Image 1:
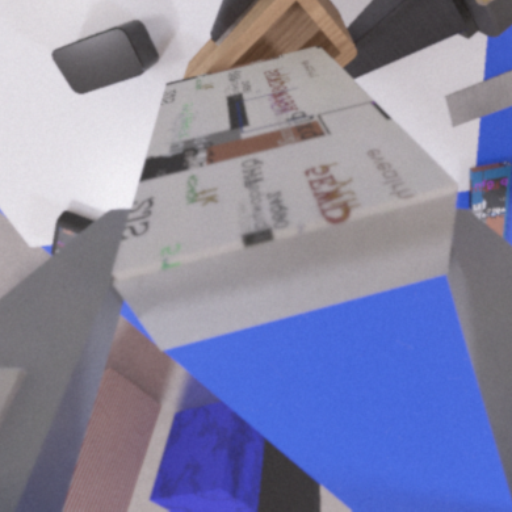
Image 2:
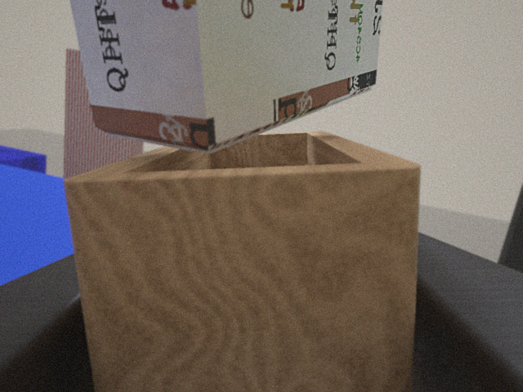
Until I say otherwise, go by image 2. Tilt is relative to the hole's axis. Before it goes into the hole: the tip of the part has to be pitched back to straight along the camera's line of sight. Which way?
Toward the lens
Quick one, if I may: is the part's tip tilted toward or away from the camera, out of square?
Away
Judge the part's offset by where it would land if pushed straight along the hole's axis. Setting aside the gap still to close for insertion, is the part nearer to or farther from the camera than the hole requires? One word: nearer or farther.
farther
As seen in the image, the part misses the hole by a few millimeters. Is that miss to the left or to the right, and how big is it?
To the right, 3 mm
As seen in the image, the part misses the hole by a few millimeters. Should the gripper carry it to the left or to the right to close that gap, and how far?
To the left, 3 mm
